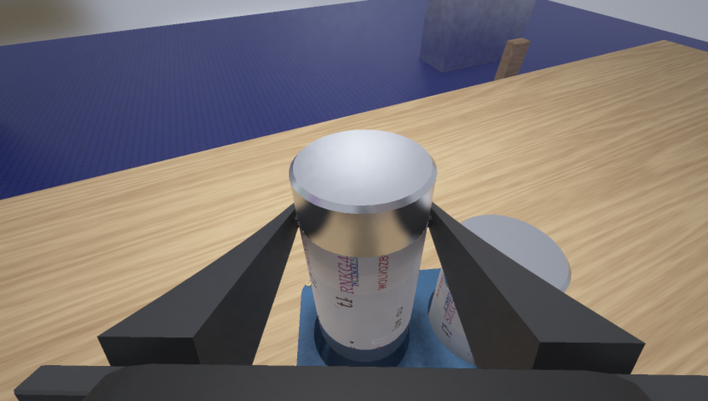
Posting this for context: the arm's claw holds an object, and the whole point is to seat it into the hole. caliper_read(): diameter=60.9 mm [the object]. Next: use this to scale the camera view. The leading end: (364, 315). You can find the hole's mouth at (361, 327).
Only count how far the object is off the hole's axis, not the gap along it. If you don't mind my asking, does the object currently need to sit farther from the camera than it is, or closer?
closer
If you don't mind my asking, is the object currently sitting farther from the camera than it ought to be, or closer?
farther
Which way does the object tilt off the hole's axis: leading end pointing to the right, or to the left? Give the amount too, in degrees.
0°
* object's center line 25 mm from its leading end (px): (363, 295)
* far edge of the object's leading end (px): (363, 280)
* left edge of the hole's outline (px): (314, 327)
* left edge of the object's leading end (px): (322, 315)
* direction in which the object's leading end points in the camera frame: [0.03, 0.77, 0.64]
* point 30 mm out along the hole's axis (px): (361, 303)
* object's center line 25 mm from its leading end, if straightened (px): (364, 295)
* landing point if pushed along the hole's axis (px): (364, 320)
